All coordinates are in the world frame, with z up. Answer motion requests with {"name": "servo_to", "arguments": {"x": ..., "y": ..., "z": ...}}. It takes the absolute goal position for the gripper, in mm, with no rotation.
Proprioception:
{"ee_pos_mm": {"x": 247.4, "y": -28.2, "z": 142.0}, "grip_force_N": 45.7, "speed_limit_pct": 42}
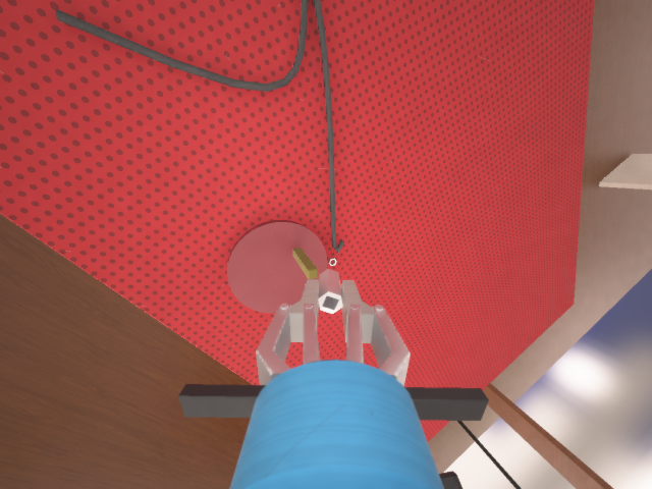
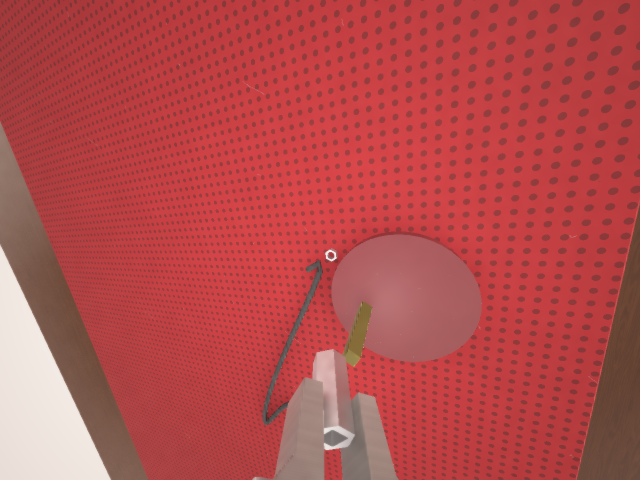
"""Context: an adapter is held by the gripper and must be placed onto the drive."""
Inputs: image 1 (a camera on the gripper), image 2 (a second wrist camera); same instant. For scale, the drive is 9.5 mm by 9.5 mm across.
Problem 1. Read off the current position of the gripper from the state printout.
{"x": 247.4, "y": -28.2, "z": 142.0}
